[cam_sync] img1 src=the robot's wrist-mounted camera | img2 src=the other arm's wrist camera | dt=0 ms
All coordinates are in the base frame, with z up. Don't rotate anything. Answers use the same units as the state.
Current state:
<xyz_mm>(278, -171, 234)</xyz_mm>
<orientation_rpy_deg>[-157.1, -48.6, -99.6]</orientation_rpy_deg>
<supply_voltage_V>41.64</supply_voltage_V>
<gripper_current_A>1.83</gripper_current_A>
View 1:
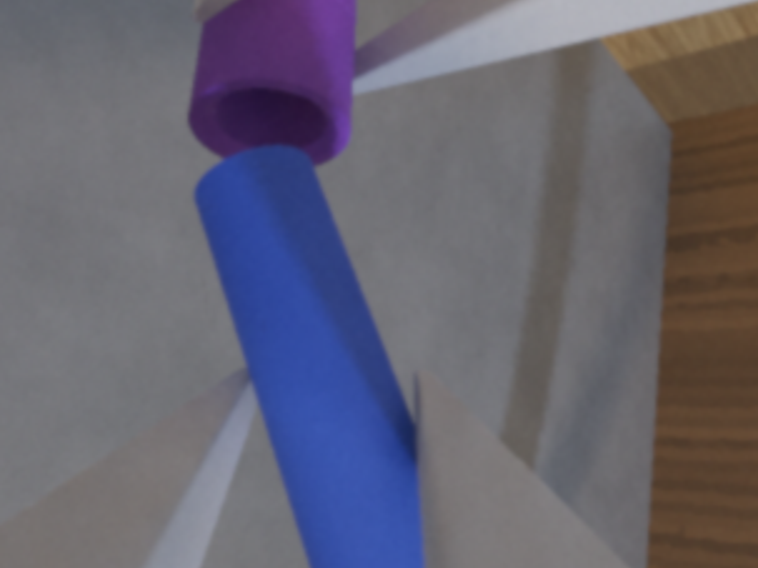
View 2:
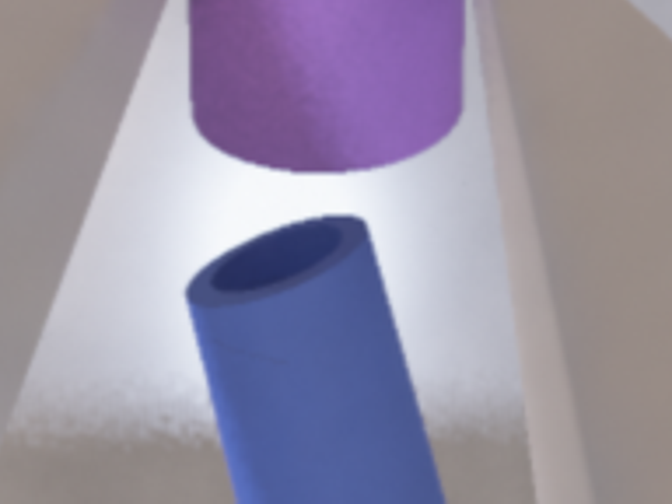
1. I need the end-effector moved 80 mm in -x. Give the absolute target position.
(198, -171, 234)
